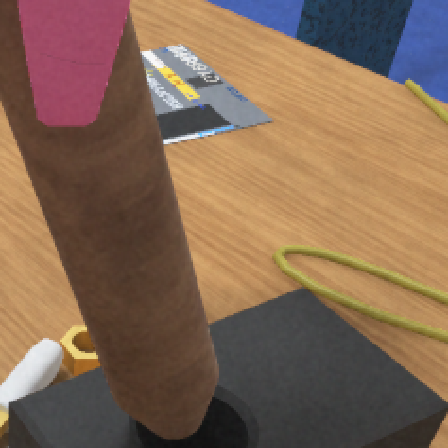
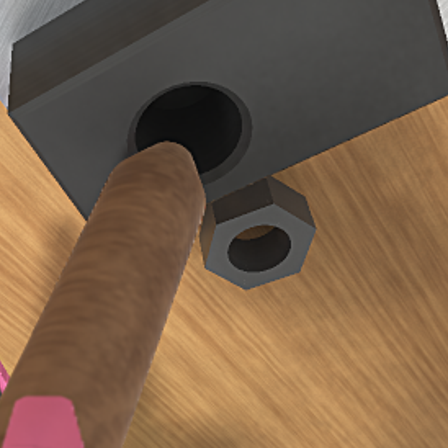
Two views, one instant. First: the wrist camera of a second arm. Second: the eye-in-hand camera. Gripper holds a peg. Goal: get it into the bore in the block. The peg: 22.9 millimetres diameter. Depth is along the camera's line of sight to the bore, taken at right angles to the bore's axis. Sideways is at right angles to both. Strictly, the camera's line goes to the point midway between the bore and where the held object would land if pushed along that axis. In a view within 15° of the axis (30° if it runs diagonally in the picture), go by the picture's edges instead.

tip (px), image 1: [176, 419]
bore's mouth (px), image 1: [192, 424]
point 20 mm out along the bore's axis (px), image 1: [207, 362]
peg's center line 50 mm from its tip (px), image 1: [123, 250]
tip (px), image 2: [169, 163]
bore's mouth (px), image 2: [189, 138]
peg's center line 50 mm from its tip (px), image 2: [109, 307]
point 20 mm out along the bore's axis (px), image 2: [199, 189]
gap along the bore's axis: 5.2 mm
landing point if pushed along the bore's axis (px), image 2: [167, 150]
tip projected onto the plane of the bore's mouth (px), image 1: [173, 434]
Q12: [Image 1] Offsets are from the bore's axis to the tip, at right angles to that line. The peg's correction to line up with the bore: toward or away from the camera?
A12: Away
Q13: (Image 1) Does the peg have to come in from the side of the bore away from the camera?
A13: No
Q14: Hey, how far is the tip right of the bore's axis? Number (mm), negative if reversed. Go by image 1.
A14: -3.8
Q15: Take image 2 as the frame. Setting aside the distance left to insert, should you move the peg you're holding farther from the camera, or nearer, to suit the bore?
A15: Nearer
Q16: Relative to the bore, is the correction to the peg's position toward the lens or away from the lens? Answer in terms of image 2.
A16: Toward the lens
